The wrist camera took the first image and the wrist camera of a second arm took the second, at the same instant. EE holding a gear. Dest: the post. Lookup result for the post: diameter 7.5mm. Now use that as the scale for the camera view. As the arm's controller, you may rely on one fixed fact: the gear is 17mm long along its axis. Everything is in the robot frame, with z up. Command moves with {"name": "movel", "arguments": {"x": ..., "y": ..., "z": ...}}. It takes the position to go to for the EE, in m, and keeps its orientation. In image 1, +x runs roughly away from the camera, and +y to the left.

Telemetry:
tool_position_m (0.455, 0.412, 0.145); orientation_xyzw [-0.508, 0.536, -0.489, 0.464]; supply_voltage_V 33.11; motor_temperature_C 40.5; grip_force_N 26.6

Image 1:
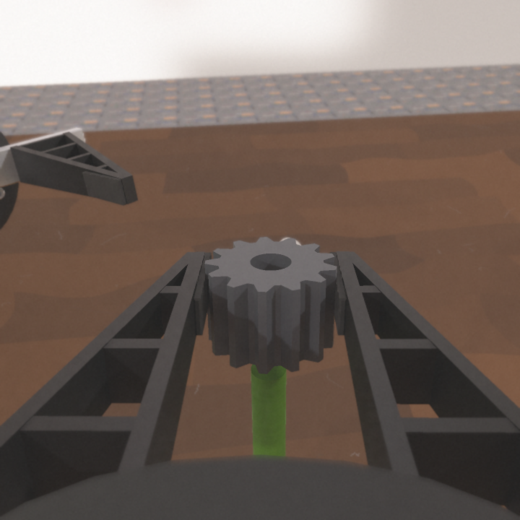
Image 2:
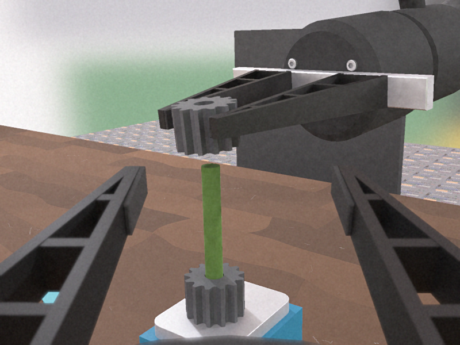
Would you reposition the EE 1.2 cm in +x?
{"name": "movel", "arguments": {"x": 0.467, "y": 0.412, "z": 0.145}}

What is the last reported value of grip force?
26.6 N

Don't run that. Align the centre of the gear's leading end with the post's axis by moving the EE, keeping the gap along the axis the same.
{"name": "movel", "arguments": {"x": 0.455, "y": 0.413, "z": 0.145}}
